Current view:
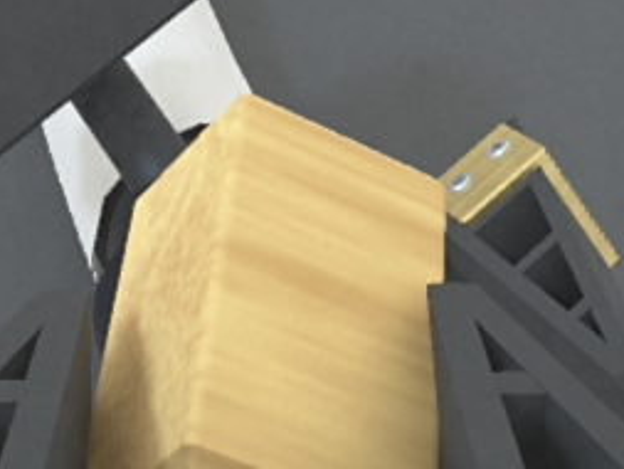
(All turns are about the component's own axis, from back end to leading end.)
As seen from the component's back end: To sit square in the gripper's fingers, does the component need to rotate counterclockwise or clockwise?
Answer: Counterclockwise
